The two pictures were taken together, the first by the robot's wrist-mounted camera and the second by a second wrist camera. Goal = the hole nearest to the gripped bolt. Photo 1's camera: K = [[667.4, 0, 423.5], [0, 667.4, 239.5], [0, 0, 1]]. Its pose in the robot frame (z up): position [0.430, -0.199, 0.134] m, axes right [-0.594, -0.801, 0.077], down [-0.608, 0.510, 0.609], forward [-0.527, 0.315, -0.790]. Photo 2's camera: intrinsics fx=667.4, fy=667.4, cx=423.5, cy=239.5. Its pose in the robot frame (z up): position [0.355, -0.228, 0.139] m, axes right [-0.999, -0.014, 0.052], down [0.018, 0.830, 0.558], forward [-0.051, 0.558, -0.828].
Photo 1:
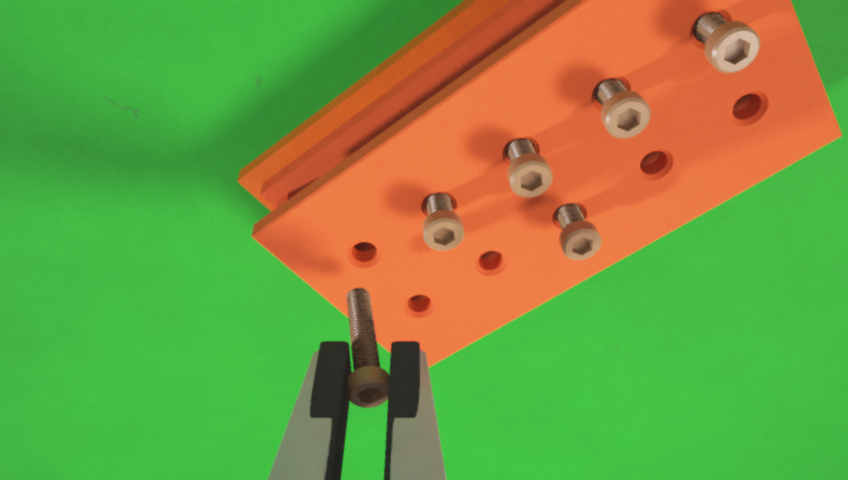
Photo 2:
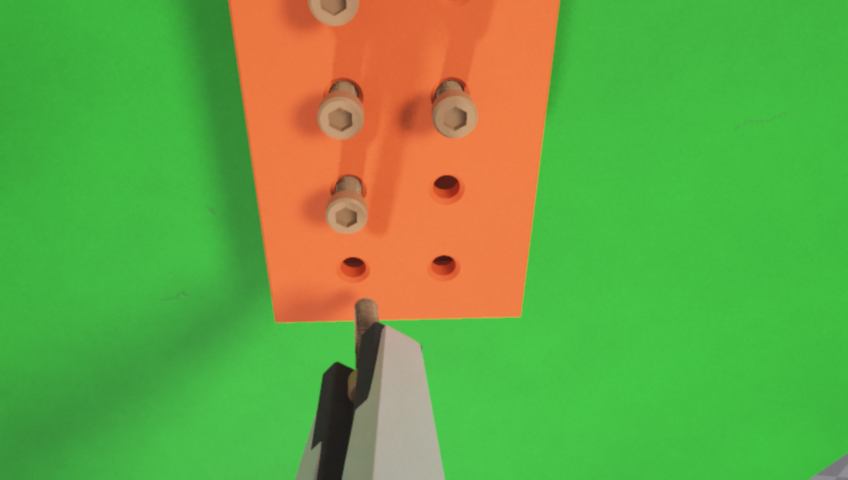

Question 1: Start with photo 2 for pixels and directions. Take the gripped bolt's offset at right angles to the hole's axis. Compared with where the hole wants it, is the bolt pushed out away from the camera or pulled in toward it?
Pushed out
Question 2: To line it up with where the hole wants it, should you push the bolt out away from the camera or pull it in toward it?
Pull in
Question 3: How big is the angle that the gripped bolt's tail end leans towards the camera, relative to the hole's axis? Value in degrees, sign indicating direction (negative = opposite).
+4
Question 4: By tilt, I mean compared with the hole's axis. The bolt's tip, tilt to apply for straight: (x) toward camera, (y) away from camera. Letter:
x
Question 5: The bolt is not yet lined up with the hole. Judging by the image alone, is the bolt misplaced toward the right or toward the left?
Toward the right
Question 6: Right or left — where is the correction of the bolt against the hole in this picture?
Left
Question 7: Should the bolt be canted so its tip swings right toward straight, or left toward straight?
Right
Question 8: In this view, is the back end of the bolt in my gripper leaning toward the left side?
No
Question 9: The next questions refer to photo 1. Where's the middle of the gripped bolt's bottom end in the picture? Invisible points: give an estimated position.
(358, 295)
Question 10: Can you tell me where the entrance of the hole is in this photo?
(364, 254)
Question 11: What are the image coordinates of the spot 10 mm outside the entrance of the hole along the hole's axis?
(364, 286)
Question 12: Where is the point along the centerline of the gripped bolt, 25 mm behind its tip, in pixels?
(369, 392)
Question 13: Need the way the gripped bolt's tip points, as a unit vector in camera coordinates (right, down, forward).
[-0.16, -0.61, 0.78]
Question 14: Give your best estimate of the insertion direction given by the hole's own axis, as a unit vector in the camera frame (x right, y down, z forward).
[-0.08, -0.61, 0.79]
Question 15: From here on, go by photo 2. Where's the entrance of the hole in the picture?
(353, 269)
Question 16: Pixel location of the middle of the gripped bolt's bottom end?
(365, 306)
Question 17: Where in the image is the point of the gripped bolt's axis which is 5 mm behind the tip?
(366, 321)
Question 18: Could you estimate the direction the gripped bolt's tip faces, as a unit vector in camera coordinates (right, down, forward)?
[-0.11, -0.51, 0.86]
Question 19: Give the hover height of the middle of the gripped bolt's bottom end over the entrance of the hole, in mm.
7.6 mm
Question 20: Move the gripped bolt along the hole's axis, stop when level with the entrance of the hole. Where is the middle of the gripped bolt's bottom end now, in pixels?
(366, 284)
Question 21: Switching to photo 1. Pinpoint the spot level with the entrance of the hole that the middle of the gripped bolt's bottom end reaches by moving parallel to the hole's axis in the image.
(358, 271)
